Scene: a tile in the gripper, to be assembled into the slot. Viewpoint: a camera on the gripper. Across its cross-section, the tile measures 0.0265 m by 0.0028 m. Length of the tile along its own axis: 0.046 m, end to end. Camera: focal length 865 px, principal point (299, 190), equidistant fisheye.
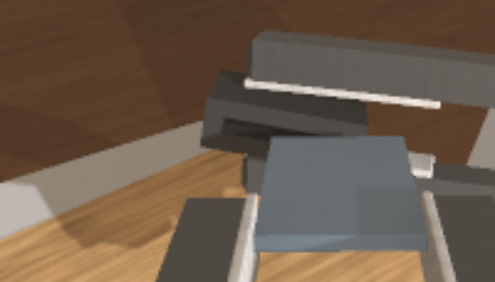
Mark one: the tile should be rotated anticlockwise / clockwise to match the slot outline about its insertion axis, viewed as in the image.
clockwise
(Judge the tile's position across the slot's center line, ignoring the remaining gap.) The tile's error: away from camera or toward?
Toward the camera.
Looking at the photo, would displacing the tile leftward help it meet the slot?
Yes
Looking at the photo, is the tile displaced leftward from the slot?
No
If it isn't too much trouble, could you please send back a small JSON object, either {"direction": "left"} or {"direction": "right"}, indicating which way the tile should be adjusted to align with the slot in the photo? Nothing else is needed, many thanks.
{"direction": "left"}
